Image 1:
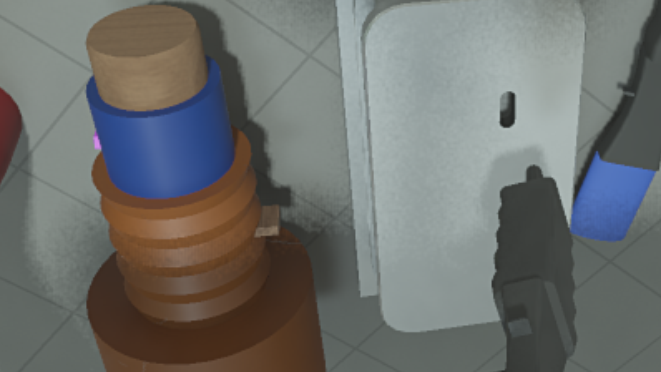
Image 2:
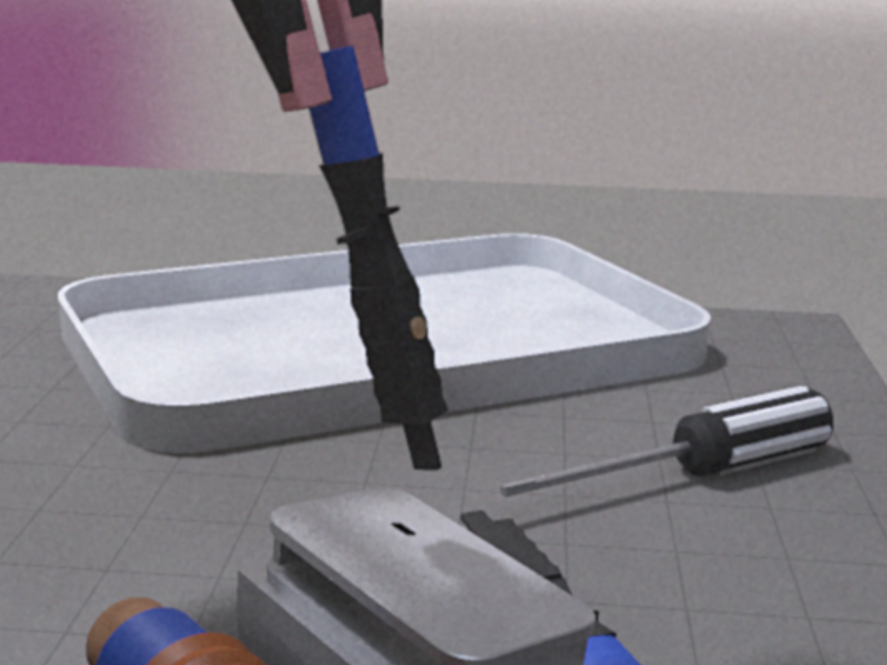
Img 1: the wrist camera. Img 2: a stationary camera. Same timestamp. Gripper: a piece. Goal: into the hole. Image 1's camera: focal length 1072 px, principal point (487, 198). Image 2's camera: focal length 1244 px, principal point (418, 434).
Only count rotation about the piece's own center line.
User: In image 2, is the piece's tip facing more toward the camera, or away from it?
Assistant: away
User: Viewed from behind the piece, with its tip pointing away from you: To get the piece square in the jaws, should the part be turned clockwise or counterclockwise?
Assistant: clockwise
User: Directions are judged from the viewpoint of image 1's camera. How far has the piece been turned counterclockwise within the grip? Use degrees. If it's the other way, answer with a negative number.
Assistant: 16
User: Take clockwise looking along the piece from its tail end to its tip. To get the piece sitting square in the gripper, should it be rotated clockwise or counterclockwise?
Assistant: clockwise
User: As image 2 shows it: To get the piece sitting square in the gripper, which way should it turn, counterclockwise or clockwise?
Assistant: clockwise
